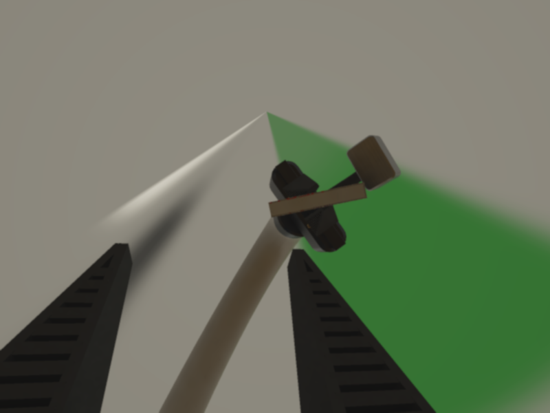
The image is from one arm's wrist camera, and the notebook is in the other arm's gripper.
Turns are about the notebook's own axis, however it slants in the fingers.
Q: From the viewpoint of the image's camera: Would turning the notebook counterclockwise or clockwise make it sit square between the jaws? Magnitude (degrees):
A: 24° counterclockwise

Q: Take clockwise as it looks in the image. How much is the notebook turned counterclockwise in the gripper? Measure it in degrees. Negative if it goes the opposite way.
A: -24

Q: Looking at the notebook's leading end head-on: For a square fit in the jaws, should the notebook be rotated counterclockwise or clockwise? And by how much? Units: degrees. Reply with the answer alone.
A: 24° counterclockwise

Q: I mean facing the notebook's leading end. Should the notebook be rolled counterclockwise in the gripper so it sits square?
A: yes
